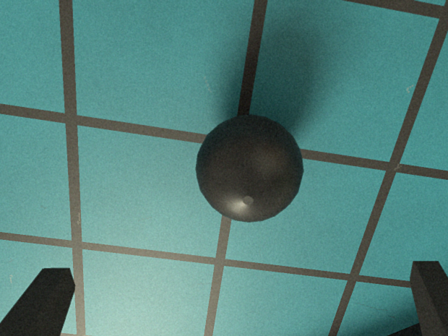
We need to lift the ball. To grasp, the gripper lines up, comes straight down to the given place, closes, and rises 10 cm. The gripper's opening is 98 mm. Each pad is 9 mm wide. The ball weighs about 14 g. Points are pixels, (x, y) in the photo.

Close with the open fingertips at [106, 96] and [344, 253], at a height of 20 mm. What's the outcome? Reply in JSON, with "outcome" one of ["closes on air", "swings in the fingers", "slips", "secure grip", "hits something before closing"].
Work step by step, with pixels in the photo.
Way in: clear.
The fingers overlap it by 15 mm from their tips.
Width at the pads: 33 mm
Once gripped, the pads press on it about 15° from head-on.
Weight: about 14 g
Center of mass: [250, 168], 6 mm horizontally from the middle of where it's gripped
The pads can hold that.
Answer: {"outcome": "secure grip"}
